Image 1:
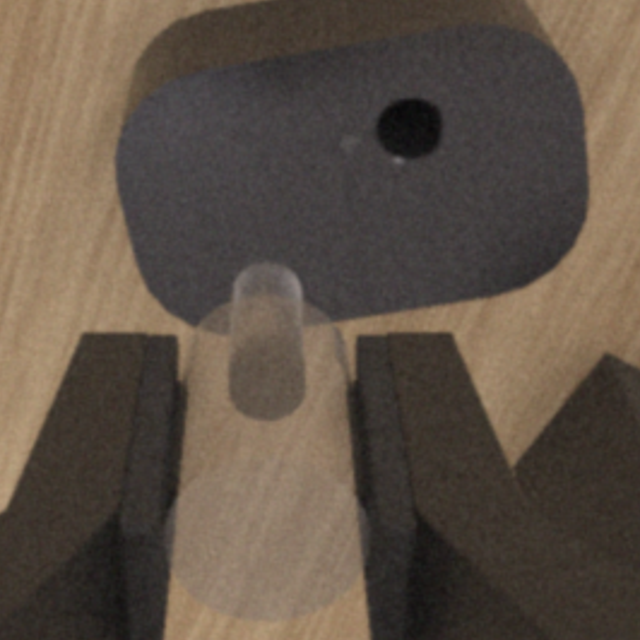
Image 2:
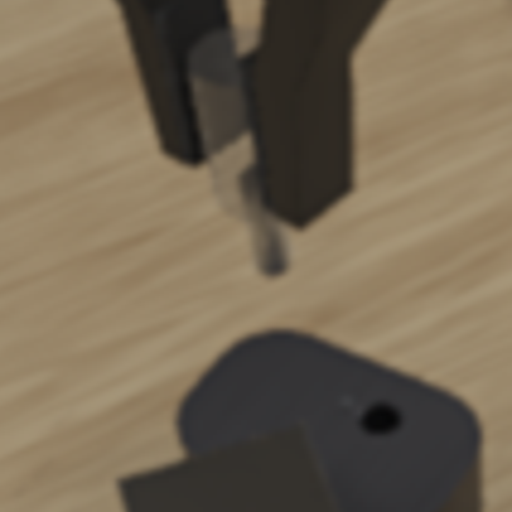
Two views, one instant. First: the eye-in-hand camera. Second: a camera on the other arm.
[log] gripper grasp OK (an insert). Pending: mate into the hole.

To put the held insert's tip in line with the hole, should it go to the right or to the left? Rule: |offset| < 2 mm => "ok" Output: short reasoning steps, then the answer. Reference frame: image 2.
Tip at (273, 264), hole at (380, 417)
Gap along the axis ≈ 28.1 mm
Pushed straight in, it lands at (296, 387)
Its miss has a component of 77.8 px to the left
Scale that way ≈ 5.84 px/mm
Offset = 77.8 / 5.84 = 13.3 mm
Answer: right
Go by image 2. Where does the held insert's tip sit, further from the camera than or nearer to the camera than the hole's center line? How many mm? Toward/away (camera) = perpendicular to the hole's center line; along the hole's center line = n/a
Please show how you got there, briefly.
Image 2: tip at (273, 264), hole at (380, 417)
Image 1: tip at (267, 291), hole at (409, 130)
Let g be the gap along the axis, d the offset away from image 2's camera, and s the offset to the right in image 2
s ≈ -13.3 mm
In image 2 it looks 25.3 mm out along the axis: 0.66 g + 0.75 d + 0.03 s = 25.3
In image 1 it looks 10.3 mm out along the axis: 0.41 g - 0.78 d - 0.48 s = 10.3
Solving: g = 27.9 mm, d = 9.7 mm
Answer: further, 9.7 mm
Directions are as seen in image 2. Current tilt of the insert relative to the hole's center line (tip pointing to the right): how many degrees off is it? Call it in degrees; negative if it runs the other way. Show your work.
Tip at (273, 264)
30 mm back along its center line: (245, 93)
If it were straight, that would be at (242, 98)
The difference has a component of 3.4 px to the right
At about 7.29 px/mm, that's 3.4 / 7.29 = 0.5 mm
Its rear end leans asin(0.5 / 30) = 1° that way, so its tip points to the left
Answer: -1
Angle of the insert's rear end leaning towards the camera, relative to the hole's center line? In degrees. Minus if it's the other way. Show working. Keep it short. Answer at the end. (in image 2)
If it were straight, the insert would be seen about 48° from end-on
It's seen about 50° from end-on
Its rear end leans 50 - 48 = 2° further from the camera, so its tip points nearer to the camera
Answer: -2
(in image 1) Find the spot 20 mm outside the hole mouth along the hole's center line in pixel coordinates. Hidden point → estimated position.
(433, 213)
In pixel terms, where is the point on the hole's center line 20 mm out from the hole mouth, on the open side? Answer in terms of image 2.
(370, 333)
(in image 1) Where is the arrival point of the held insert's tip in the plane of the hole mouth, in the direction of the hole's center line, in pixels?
(262, 164)
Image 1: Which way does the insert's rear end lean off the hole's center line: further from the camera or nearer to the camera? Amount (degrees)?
nearer, 2 degrees
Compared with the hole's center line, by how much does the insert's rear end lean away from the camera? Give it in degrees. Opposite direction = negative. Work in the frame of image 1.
-2
